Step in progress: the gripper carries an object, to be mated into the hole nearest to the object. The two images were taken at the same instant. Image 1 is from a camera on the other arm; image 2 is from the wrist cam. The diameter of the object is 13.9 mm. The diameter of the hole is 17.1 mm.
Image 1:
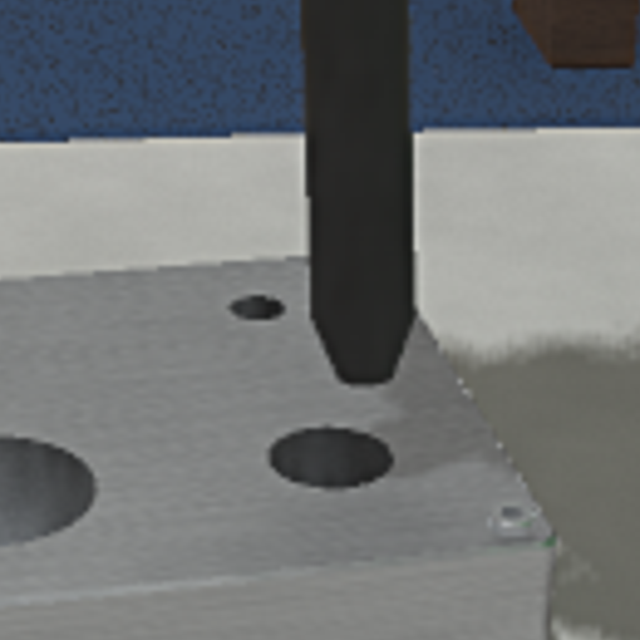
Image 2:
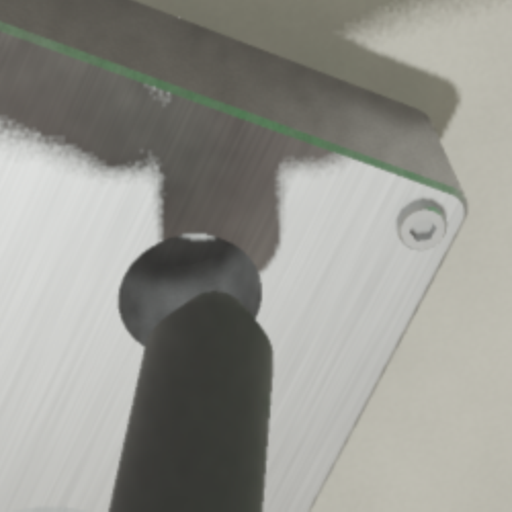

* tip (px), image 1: (365, 376)
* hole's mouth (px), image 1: (330, 457)
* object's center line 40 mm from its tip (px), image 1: (357, 83)
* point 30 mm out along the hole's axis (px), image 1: (337, 255)
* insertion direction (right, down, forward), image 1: [-0.05, 0.89, 0.46]
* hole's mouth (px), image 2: (190, 297)
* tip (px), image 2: (214, 321)
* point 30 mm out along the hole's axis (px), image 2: (205, 446)
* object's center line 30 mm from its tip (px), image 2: (191, 480)
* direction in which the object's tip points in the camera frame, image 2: [-0.10, -0.33, 0.94]
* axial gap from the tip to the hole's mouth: 12.1 mm
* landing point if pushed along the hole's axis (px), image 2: (207, 268)
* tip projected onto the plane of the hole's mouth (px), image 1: (362, 455)
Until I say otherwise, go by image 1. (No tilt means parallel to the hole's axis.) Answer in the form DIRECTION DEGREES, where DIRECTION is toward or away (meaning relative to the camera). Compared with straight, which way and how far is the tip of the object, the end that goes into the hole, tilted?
toward 7.0
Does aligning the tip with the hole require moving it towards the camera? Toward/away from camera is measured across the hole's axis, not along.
yes
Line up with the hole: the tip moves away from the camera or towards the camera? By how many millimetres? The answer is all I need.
towards, 0.8 mm
